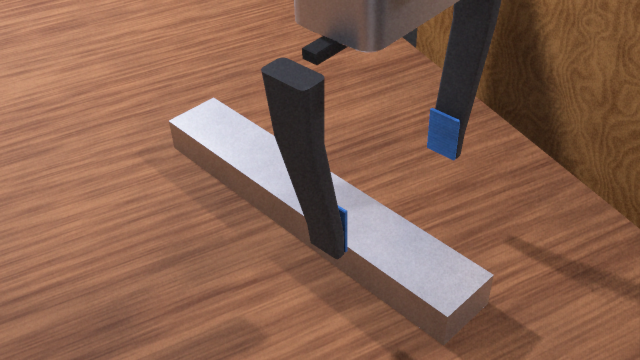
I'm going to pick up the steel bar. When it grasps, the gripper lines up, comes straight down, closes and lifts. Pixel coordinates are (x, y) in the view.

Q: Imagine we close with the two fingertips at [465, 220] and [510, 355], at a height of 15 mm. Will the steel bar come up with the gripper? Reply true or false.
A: false
